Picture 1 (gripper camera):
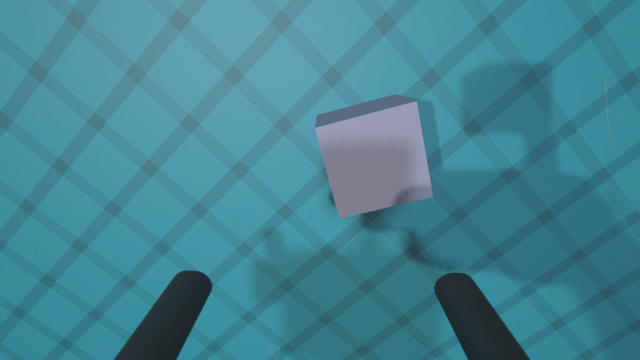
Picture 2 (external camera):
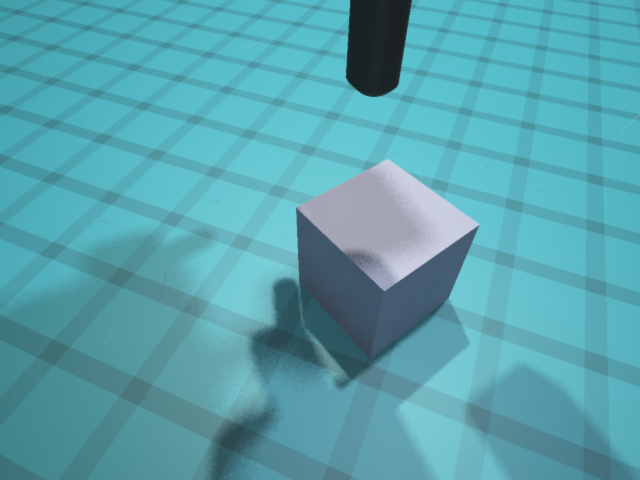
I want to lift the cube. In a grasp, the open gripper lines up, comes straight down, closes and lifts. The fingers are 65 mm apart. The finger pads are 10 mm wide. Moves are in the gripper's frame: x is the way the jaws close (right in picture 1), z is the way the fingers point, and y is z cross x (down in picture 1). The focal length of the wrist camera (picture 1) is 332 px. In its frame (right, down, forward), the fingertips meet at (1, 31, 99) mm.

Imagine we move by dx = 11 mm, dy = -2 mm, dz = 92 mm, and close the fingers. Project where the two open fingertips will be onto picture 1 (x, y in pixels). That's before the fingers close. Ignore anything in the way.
(285, 179) and (402, 180)

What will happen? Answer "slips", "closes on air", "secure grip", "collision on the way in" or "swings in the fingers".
collision on the way in
